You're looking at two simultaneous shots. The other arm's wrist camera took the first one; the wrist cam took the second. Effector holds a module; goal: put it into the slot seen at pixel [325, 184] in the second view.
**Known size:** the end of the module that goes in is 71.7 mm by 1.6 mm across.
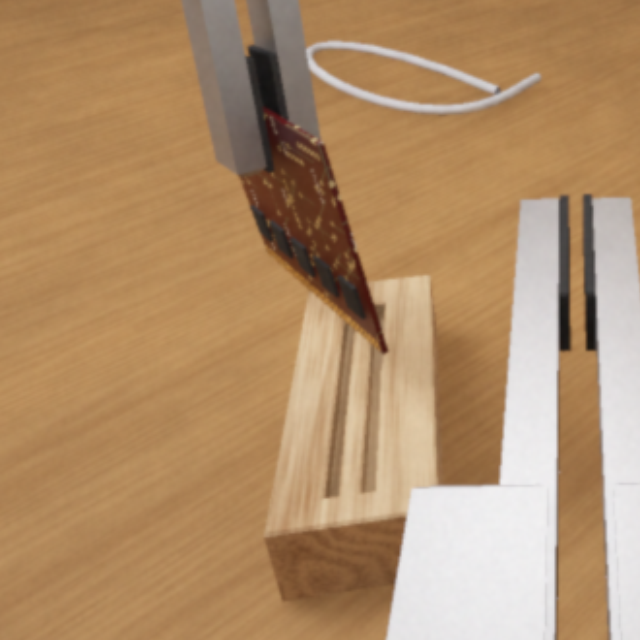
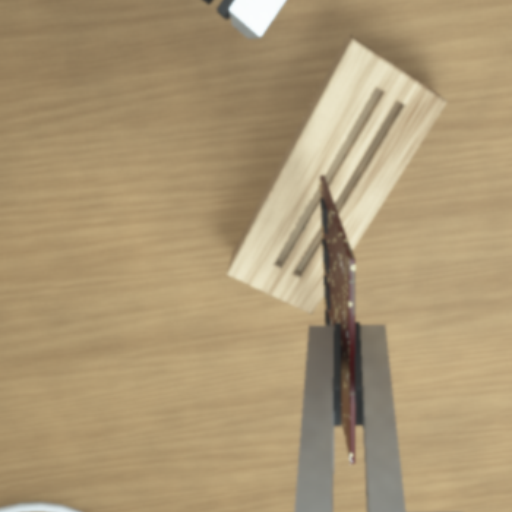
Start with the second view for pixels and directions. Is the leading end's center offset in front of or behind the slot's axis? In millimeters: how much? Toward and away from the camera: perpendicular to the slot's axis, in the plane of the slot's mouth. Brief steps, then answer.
The second view: leading end at [325, 271], slot at [325, 184]
The first view: leading end at [322, 298], slot at [374, 383]
Let g be the gap along the axis, d the offset away from the second view's camera, and s the offset to the right in the second view
s ≈ -2.3 mm
In the second view it looks 30.4 mm out along the axis: 0.3 g + 0.95 d + 0.02 s = 30.4
In the first view it looks 26.2 mm out along the axis: 0.77 g + 0.58 d - 0.27 s = 26.2
Solving: g = 11.9 mm, d = 28.3 mm
=> 28.3 mm behind

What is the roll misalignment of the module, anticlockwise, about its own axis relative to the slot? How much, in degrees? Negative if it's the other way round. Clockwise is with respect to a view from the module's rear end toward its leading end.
32

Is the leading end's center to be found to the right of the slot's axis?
No

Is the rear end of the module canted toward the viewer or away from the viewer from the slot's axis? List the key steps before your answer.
Leading end at [325, 271]
50 mm back along its center line: [346, 353]
If it were straight, that would be at [330, 346]
The difference has a component of 8.2 px away from the viewer
At about 2.88 px/mm, that's 8.2 / 2.88 = 2.8 mm
Its rear end leans asin(2.8 / 50) = 3° that way, so its leading end points toward the viewer
=> Away
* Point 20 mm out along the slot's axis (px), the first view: [363, 323]
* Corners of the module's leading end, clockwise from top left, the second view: [319, 179], [324, 179], [329, 347], [325, 347]
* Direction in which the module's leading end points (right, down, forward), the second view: [-0.16, -0.55, 0.82]
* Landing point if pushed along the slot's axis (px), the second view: [324, 257]
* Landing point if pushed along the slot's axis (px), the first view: [329, 332]
